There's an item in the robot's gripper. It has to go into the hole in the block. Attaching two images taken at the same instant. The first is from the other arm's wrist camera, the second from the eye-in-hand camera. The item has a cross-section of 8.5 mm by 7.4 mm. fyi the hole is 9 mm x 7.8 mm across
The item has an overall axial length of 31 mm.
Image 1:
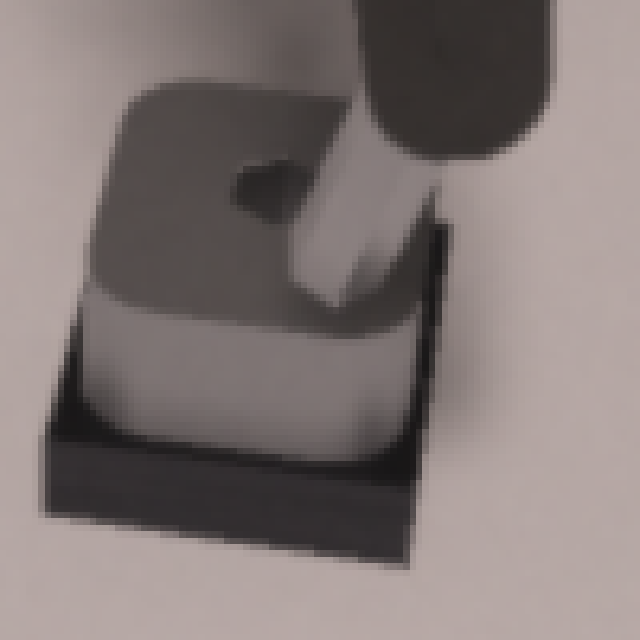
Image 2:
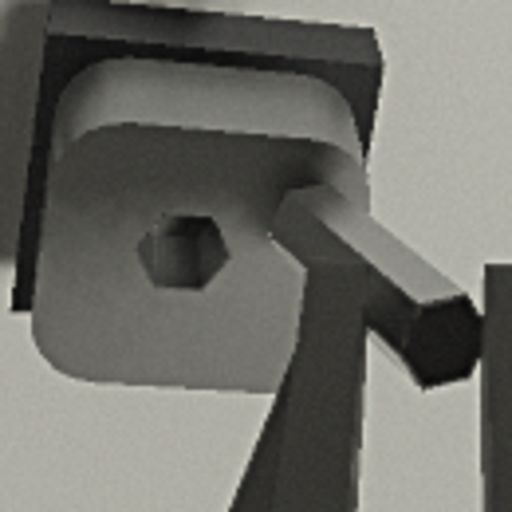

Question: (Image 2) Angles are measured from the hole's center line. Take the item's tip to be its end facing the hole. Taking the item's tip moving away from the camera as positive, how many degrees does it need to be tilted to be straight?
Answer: -9°
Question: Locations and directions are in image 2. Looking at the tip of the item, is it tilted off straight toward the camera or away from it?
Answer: Away
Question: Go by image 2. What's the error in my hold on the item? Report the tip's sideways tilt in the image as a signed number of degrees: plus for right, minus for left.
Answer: -16°
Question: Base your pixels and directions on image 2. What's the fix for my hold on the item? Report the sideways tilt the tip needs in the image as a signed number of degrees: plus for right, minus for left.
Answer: 16°
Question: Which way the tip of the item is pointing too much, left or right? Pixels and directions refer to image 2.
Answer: It points too much to the left.
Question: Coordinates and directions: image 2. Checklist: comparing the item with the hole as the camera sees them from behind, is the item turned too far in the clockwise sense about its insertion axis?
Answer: No
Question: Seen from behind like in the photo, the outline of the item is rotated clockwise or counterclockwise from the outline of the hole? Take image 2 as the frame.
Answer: counterclockwise
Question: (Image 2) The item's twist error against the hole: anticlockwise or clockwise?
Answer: The twist error is anticlockwise.
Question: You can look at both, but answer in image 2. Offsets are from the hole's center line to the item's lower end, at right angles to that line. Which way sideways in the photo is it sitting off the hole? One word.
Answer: right
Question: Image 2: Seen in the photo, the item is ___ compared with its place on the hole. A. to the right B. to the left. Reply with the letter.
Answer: A
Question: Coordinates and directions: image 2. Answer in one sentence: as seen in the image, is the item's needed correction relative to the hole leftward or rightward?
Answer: Its needed correction is leftward.
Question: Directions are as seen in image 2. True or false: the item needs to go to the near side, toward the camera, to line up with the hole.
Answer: False
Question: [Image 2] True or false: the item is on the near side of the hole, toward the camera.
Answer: True
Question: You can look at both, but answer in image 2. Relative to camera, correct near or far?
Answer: Far
